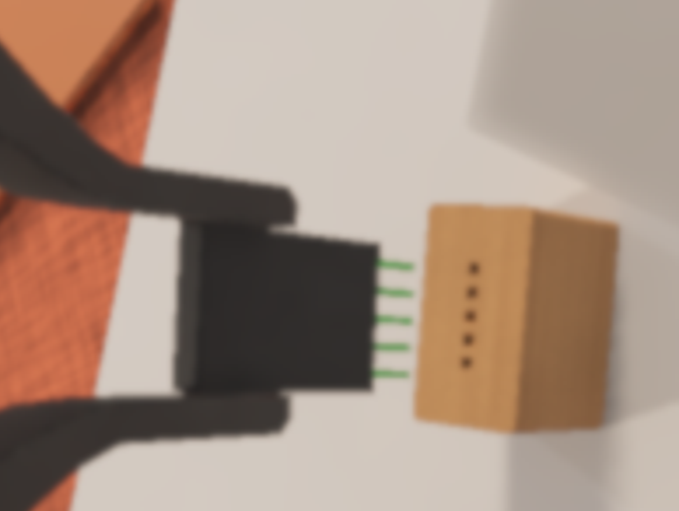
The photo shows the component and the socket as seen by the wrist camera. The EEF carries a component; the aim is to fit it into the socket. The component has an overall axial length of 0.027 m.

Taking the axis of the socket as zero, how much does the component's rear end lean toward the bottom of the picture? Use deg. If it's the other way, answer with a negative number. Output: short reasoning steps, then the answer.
Tip at (409,321)
20 mm back along its center line: (248,310)
If it were straight, that would be at (256,312)
The difference has a component of 1.4 px toward the top of the picture
At about 12.03 px/mm, that's 1.4 / 12.03 = 0.1 mm
Its rear end leans asin(0.1 / 20) = 0° that way
Answer: 0
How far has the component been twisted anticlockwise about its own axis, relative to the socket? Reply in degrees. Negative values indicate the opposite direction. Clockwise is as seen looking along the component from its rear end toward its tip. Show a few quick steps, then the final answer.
Across its tip, its midline runs from (406,378) to (412,263)
Matched to the socket, that would run from (404,378) to (414,263)
So it's rolled about 2° anticlockwise
Answer: 2
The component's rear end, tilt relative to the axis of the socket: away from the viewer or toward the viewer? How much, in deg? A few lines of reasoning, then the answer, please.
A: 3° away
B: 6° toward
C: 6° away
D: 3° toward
Tip at (409,321)
20 mm back along its center line: (248,310)
If it were straight, that would be at (256,312)
The difference has a component of 8.0 px away from the viewer
At about 8.41 px/mm, that's 8.0 / 8.41 = 1.0 mm
Its rear end leans asin(1.0 / 20) = 3° that way, so its tip points toward the viewer
Answer: A
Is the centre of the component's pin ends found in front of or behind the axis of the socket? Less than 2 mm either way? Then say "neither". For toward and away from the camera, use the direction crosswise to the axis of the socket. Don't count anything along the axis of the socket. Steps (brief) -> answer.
Tip at (409,321), socket at (470,316)
Gap along the axis ≈ 16.8 mm
Pushed straight in, it lands at (511,327)
Its miss has a component of 42.3 px toward the viewer
Scale that way ≈ 7.64 px/mm
Offset = 42.3 / 7.64 = 5.5 mm
Answer: In front
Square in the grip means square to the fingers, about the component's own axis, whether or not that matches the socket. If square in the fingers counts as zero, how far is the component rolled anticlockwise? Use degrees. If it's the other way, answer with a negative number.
0
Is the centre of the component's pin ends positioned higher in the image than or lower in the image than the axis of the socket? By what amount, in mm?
Lower, 0.8 mm
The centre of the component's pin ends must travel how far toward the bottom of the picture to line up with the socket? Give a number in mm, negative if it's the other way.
-0.8
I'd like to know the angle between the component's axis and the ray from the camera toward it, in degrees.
42°
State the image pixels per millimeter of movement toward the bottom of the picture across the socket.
9.3
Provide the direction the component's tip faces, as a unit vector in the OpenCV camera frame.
[0.65, 0.00, 0.76]
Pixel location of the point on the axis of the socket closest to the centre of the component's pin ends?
(366,309)
